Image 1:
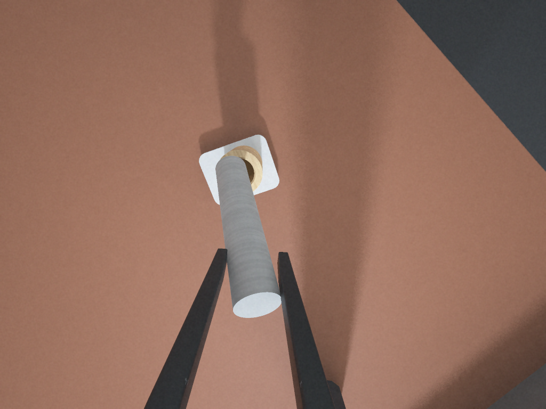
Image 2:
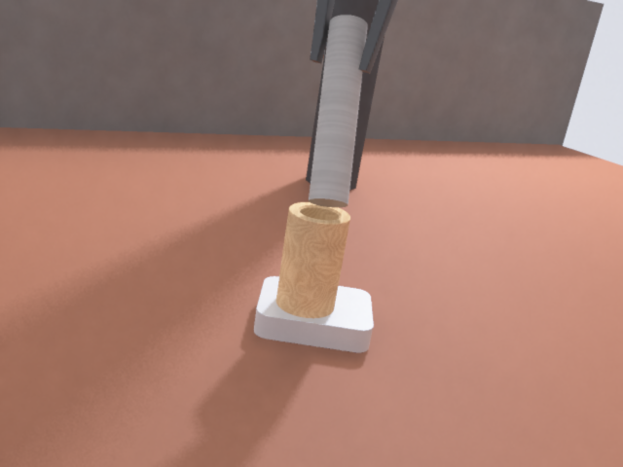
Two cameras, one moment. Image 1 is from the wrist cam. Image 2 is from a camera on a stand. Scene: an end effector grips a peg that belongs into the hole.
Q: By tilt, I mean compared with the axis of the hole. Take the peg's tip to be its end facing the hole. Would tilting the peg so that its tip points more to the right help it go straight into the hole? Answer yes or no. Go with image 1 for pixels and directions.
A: yes

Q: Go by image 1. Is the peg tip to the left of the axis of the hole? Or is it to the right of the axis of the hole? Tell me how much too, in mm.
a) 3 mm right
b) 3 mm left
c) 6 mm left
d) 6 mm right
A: c

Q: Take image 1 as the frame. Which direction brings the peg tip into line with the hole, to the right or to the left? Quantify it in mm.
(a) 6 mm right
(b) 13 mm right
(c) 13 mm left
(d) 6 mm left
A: a

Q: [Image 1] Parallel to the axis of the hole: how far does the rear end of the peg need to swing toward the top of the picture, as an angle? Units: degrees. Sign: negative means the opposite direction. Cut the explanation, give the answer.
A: 27

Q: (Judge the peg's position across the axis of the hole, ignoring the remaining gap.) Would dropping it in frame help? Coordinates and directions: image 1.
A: Yes

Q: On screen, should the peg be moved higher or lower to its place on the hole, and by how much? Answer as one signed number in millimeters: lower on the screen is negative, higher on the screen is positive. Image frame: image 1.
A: -5 mm

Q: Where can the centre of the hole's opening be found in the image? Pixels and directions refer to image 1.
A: (239, 173)

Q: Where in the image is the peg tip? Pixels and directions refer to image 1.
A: (230, 168)

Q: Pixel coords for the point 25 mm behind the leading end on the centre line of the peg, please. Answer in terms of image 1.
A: (234, 187)

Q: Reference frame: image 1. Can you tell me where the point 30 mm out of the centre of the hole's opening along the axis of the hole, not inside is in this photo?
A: (236, 179)

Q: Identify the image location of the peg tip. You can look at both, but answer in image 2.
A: (328, 203)

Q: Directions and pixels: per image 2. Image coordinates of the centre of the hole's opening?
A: (319, 212)

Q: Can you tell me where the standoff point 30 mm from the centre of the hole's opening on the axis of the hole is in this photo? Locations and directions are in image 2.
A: (327, 167)

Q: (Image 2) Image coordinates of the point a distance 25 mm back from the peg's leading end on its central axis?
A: (332, 164)

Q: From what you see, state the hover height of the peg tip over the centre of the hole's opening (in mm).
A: 9 mm

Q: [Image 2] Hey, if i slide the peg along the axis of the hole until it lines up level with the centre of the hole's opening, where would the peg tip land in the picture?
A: (325, 216)

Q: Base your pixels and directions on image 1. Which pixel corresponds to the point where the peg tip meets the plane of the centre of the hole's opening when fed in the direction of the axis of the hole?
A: (232, 167)

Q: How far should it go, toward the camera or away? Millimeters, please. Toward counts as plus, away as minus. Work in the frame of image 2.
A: -7 mm

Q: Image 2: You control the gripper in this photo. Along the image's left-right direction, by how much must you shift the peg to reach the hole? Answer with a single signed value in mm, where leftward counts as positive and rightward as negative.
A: +4 mm

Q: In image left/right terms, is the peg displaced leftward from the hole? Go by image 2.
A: No
